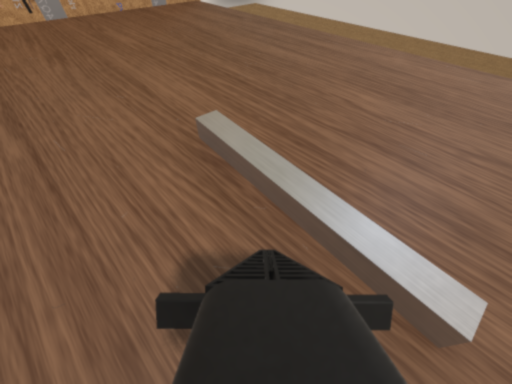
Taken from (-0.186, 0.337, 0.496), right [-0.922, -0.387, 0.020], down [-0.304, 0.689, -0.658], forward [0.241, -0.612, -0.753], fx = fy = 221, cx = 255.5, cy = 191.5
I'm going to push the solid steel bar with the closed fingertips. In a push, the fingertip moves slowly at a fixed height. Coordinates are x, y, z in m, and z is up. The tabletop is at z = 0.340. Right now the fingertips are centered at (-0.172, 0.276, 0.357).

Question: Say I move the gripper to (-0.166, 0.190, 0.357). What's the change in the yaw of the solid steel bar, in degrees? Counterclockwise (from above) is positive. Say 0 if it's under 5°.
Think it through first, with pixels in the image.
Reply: The push goes from (267, 259) to (295, 173).
In the image, it goes mostly up.
The center of mass is at (291, 190). Projected to the push's height, it's at (292, 186).
The push's line passes through the center of mass.
Pushing up, through the center of mass, slides it with almost no turn.
Answer: 0

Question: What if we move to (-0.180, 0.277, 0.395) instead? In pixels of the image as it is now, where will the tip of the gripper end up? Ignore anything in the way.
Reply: (286, 235)

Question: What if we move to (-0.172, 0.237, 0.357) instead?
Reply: (285, 215)

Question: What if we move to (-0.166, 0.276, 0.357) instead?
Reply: (258, 256)
